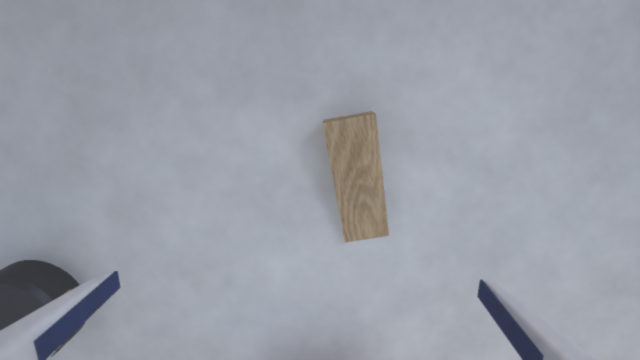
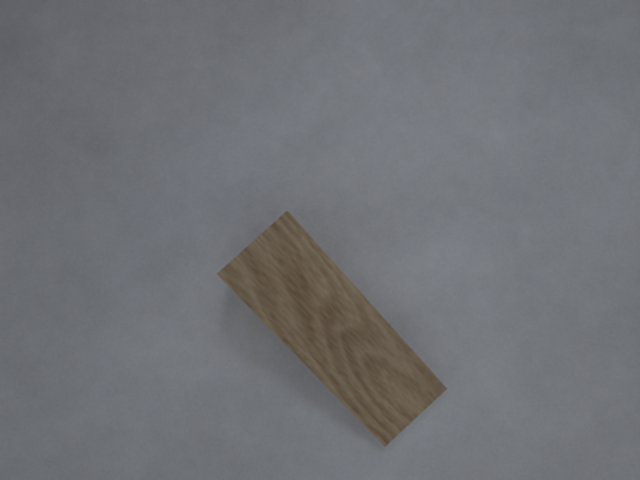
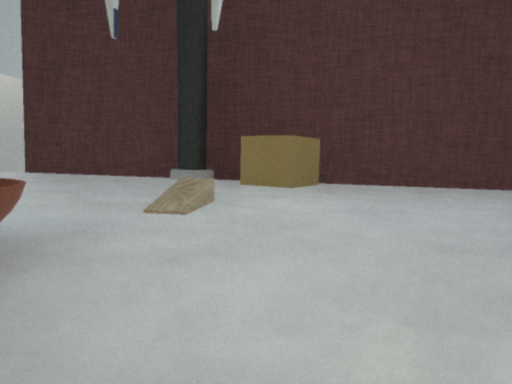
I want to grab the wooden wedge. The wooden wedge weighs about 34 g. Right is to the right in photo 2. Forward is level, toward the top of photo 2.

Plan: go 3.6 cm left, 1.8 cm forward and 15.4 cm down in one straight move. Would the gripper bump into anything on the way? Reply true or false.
true
